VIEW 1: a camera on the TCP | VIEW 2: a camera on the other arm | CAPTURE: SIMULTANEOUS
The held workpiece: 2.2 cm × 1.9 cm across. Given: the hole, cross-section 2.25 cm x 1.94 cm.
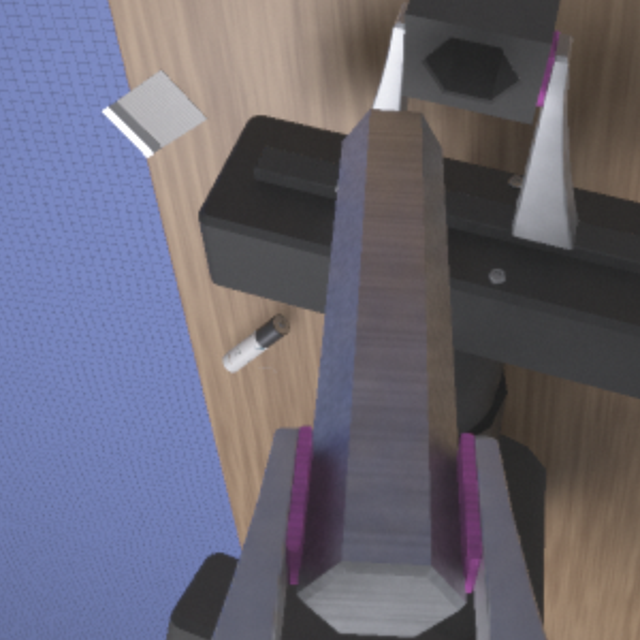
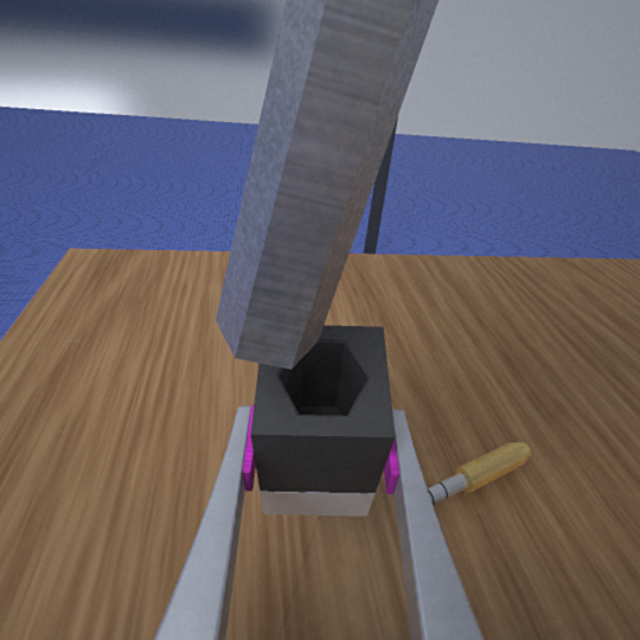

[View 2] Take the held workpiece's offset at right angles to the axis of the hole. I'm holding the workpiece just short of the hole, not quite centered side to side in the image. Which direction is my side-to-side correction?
Rightward.

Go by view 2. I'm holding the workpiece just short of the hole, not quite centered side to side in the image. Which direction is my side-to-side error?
Leftward.

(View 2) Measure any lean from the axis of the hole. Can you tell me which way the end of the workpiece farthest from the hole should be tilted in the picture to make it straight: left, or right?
Left

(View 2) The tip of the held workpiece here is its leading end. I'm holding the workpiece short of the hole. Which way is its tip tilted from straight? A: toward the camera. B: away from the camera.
A

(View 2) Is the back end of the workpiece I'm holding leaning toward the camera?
No.

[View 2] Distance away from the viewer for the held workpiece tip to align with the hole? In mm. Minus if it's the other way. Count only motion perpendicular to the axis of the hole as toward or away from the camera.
2.3

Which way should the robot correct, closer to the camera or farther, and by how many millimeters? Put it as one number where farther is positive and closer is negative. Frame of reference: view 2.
+2.3 mm

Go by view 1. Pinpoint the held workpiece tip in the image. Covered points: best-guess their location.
(392, 142)

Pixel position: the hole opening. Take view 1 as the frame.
(471, 71)

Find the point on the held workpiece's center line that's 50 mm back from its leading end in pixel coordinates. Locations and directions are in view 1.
(388, 328)

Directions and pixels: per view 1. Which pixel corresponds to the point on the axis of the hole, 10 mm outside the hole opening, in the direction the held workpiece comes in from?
(462, 105)

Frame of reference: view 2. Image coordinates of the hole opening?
(323, 375)

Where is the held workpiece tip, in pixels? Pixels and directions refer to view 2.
(266, 334)

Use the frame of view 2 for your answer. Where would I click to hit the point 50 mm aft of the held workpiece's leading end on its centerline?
(333, 102)

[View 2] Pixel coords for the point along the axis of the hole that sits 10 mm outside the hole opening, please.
(325, 353)

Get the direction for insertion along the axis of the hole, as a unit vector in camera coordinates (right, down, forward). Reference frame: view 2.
[-0.04, 0.73, 0.68]

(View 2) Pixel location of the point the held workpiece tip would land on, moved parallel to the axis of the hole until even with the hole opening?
(270, 384)

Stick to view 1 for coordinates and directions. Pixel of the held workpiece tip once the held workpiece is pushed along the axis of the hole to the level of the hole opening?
(416, 68)

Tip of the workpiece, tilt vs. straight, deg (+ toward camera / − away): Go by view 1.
-18°

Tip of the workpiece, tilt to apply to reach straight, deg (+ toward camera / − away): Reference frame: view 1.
18°
